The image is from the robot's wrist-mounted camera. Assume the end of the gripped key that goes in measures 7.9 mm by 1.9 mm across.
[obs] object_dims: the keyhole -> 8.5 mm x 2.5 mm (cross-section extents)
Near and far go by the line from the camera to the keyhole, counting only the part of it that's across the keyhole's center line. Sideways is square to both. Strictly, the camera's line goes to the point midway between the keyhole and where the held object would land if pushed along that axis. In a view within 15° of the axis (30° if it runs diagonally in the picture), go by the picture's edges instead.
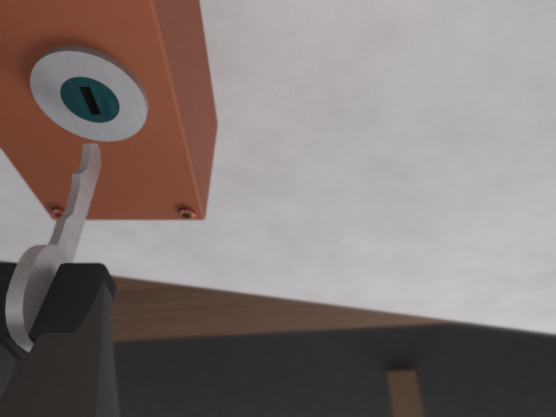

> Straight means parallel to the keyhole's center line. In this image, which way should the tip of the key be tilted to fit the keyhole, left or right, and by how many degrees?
Right, 2 degrees
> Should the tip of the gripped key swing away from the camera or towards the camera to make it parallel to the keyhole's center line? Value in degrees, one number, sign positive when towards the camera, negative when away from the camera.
2
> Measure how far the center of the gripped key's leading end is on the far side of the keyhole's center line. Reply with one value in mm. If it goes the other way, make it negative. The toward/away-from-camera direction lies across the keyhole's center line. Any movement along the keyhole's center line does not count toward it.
8.1
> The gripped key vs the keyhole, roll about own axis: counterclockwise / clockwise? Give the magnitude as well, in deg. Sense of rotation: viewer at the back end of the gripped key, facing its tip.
0°
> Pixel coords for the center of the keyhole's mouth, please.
[90, 100]
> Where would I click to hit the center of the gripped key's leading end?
[95, 146]
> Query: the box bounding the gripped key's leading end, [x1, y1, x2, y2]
[89, 143, 100, 150]
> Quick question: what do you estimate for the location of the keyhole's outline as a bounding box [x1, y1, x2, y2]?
[78, 86, 101, 114]
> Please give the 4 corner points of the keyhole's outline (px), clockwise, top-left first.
[78, 86], [89, 86], [101, 114], [91, 114]
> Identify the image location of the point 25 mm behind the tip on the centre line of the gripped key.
[69, 225]
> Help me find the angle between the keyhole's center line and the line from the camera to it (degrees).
43
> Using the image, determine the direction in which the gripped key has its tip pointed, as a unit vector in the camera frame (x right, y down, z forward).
[-0.05, -0.79, 0.61]
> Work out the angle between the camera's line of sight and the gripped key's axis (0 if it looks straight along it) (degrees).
47
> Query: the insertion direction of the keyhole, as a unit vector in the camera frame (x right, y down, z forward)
[0.00, -0.79, 0.61]
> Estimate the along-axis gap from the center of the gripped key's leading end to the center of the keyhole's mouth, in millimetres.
6.4
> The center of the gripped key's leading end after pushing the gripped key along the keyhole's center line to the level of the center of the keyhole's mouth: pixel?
[101, 130]
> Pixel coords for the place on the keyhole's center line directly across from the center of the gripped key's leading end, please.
[83, 117]
